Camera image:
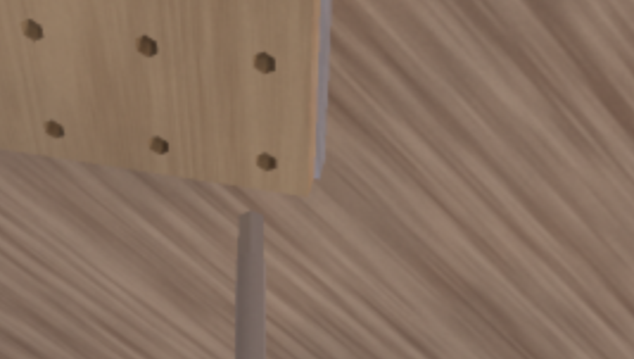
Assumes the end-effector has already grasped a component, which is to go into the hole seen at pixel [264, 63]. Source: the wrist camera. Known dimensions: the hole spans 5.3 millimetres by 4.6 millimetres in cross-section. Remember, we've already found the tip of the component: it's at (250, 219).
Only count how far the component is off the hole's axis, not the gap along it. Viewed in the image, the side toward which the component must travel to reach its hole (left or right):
Left

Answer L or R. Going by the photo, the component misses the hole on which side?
R

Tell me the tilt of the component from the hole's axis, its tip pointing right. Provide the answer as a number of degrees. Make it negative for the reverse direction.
-13.0

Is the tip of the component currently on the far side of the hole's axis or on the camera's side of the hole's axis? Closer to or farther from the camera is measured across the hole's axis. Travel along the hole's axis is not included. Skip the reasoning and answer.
Camera's side

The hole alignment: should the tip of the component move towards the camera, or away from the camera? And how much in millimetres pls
5.5 mm away

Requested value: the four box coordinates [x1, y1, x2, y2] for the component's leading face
[238, 209, 263, 229]

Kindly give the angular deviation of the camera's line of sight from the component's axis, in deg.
45.2

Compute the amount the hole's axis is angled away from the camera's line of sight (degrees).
39.4

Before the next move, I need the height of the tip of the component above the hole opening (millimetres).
45.2

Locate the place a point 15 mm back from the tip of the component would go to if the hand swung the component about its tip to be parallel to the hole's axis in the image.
(229, 283)

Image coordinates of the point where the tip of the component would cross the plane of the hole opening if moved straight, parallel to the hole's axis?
(305, 54)
